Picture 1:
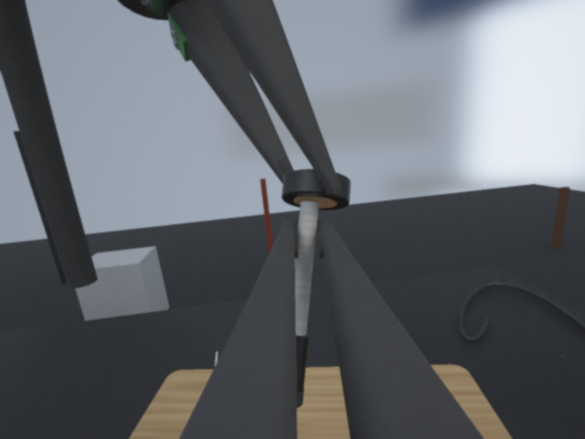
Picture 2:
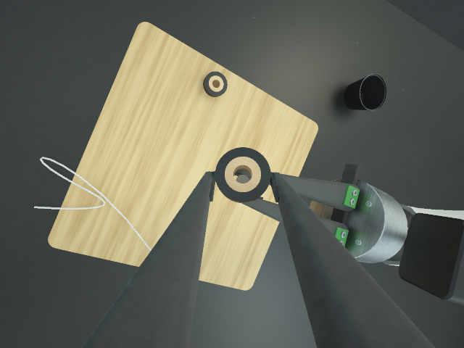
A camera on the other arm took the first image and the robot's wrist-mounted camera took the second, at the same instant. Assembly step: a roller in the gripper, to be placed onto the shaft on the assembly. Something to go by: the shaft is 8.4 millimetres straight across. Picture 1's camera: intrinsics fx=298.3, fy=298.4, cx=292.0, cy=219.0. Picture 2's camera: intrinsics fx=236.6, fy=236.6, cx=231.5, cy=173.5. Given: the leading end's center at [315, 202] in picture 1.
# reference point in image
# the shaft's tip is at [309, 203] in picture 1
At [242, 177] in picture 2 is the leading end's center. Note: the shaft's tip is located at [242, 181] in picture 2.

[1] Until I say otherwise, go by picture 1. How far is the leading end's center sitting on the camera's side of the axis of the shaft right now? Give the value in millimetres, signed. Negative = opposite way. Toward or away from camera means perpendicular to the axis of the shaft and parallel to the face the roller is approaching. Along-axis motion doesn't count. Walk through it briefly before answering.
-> Leading end at [315, 202], shaft at [309, 203]
Gap along the axis ≈ 0.8 mm
Pushed straight on, it lands at [314, 204]
Its miss has a component of 0.4 px away from the camera
Scale that way ≈ 0.44 px/mm
Offset = 0.4 / 0.44 = 0.9 mm
Answer: -0.9
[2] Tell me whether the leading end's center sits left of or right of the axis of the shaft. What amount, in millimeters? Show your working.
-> Leading end at [315, 202], shaft at [309, 203]
Gap along the axis ≈ 0.8 mm
Pushed straight on, it lands at [314, 204]
Its miss has a component of 5.0 px right
Scale that way ≈ 2.14 px/mm
Offset = 5.0 / 2.14 = 2.3 mm
Answer: Right, 2.3 mm
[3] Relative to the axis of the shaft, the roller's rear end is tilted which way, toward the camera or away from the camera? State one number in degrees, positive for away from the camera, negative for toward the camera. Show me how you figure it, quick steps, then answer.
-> Leading end at [315, 202]
10 mm back along its center line: [316, 182]
If it were straight, that would be at [317, 182]
The difference has a component of 0.2 px away from the camera
At about 0.59 px/mm, that's 0.2 / 0.59 = 0.3 mm
Its rear end leans asin(0.3 / 10) = 2° that way, so its leading end points toward the camera
Answer: 2
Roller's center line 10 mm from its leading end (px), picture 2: [242, 174]
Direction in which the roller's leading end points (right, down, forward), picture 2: [0.04, 0.18, 0.98]
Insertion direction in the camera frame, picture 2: [0.00, 0.17, 0.98]
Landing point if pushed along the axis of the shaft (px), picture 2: [242, 177]
